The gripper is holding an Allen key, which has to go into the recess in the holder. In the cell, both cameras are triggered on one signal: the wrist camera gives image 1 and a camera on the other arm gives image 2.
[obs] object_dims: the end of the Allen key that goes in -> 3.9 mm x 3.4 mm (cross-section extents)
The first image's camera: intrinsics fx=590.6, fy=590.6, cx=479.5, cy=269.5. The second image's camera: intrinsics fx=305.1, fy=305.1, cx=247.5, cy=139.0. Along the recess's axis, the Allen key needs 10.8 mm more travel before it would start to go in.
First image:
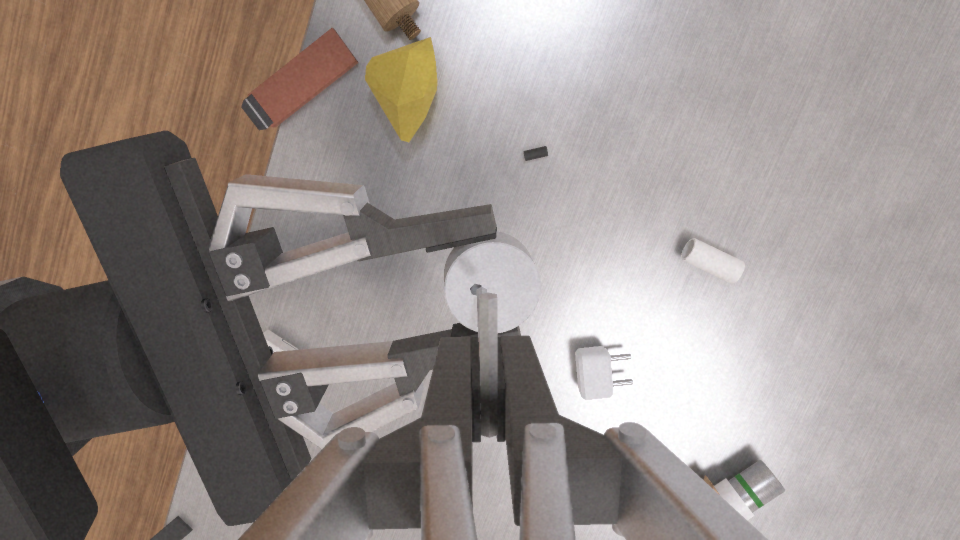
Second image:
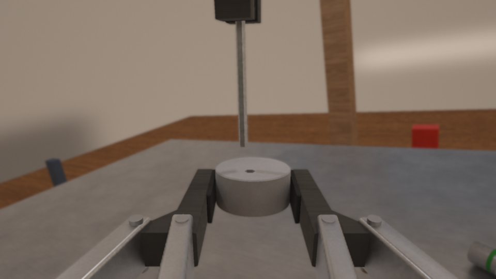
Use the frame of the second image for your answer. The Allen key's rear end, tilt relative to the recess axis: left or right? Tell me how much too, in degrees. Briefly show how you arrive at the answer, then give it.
Tip at (243, 146)
50 mm back along its center line: (240, 23)
If it were straight, that would be at (243, 24)
The difference has a component of 2.6 px left
At about 2.53 px/mm, that's 2.6 / 2.53 = 1.0 mm
Its rear end leans asin(1.0 / 50) = 1° that way, so its tip points right
Answer: 1° left
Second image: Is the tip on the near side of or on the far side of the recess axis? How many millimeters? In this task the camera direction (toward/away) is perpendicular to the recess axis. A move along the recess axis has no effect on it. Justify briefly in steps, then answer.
The second image: tip at (243, 146), recess at (249, 171)
The first image: tip at (481, 291), recess at (476, 289)
Let g be the gap along the axis, d the offset away from the second image's camera, and s the offset to the right in the second image
s ≈ -2.8 mm
In the second image it looks 10.8 mm out along the axis: 0.95 g + 0.32 d = 10.8
In the first image it looks 1.6 mm across the axis (right is positive): 1.0 d + 0.07 s = 1.6
Solving: g = 10.8 mm, d = 1.8 mm
Answer: 1.8 mm to the far side
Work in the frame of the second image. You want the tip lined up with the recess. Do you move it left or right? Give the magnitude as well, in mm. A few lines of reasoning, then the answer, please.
Tip at (243, 146), recess at (249, 171)
Gap along the axis ≈ 10.8 mm
Pushed straight in, it lands at (243, 169)
Its miss has a component of 6.4 px left
Scale that way ≈ 2.27 px/mm
Offset = 6.4 / 2.27 = 2.8 mm
Answer: 2.8 mm right
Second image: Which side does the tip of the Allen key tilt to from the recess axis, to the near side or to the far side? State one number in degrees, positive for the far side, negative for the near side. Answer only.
3
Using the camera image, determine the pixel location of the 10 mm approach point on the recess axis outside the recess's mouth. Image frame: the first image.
(478, 300)
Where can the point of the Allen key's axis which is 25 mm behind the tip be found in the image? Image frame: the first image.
(483, 321)
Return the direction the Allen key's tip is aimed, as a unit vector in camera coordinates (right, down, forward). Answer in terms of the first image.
[-0.02, -0.30, 0.95]
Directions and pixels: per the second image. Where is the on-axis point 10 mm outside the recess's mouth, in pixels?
(250, 149)
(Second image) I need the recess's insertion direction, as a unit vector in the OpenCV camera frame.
[0.00, 0.98, 0.22]
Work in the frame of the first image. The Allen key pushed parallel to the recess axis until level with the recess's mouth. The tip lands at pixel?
(479, 281)
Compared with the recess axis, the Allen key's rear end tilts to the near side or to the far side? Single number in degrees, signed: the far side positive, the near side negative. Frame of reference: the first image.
-1
